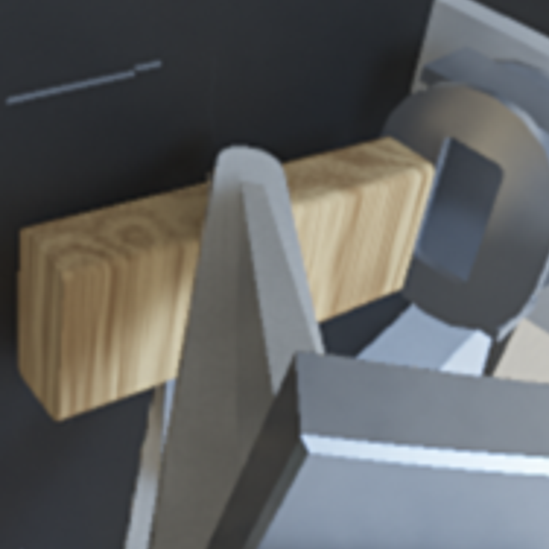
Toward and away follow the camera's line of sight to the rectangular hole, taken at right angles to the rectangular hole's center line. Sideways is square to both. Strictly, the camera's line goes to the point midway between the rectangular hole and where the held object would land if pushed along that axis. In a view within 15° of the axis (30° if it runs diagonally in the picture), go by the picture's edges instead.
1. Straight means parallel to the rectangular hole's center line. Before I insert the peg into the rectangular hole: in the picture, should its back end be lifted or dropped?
Dropped

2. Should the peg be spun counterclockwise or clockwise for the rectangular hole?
Clockwise

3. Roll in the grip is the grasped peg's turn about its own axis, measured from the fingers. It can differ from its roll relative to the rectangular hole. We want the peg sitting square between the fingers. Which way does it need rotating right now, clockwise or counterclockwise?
It needs rotating clockwise, by 10°.

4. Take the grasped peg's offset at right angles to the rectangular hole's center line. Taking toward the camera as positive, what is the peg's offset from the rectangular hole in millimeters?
-7 mm

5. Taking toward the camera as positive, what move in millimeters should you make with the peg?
7 mm

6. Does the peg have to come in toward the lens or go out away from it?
in

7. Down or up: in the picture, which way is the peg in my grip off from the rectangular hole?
up
